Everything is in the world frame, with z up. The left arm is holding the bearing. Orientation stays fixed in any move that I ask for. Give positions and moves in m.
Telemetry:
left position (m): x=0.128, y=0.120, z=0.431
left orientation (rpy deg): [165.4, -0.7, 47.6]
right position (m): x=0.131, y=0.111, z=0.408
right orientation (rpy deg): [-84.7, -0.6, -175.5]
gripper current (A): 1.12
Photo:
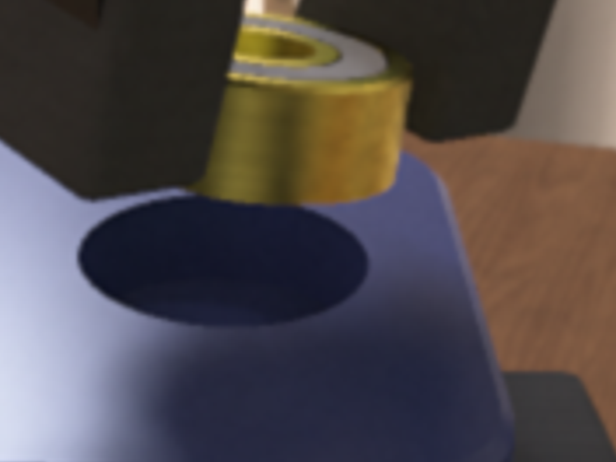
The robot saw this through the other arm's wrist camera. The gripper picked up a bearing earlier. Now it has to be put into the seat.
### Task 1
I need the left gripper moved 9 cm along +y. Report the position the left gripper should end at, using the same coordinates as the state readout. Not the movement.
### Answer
x=0.128, y=0.210, z=0.431
